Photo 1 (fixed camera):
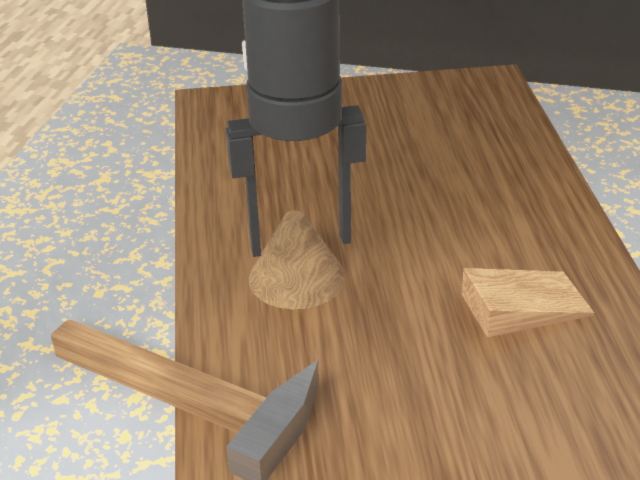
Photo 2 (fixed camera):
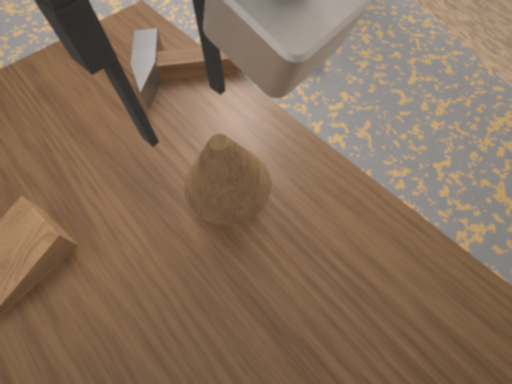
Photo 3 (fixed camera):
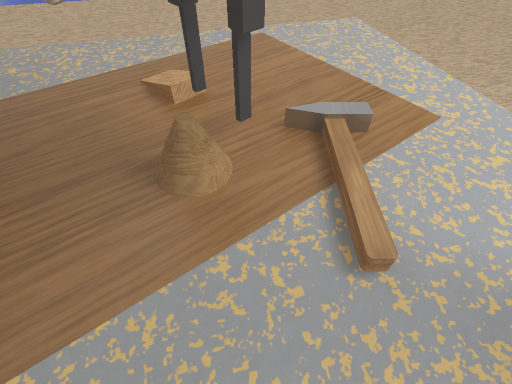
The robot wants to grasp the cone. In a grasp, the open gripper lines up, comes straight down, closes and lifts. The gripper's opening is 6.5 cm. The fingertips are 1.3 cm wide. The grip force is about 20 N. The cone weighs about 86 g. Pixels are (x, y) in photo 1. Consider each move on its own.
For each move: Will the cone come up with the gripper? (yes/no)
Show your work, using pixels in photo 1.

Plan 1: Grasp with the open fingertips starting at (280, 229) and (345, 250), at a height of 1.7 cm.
Way in: clear.
The fingers overlap it by 1.0 cm from their tips.
They only catch its edge, so the first finger pushes it aside.
Answer: no

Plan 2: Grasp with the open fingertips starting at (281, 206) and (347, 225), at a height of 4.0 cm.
Way in: clear.
Between the pads: nothing. They close 1.0 cm to the side of it.
Answer: no
